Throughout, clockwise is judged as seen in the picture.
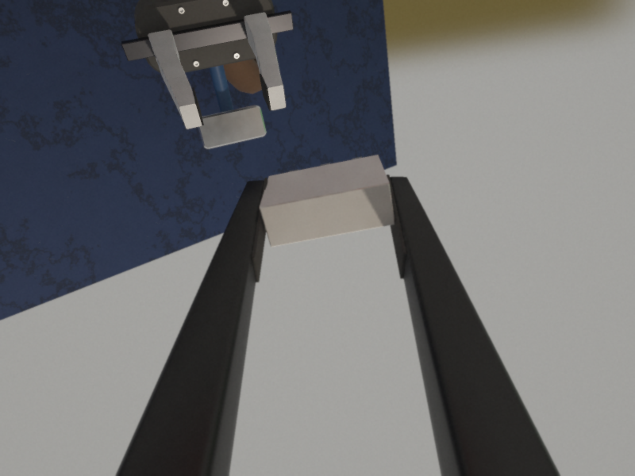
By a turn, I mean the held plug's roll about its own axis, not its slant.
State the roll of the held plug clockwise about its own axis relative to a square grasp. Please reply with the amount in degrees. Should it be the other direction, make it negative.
-10

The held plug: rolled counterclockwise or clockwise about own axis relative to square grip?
Counterclockwise

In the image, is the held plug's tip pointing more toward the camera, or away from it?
Away
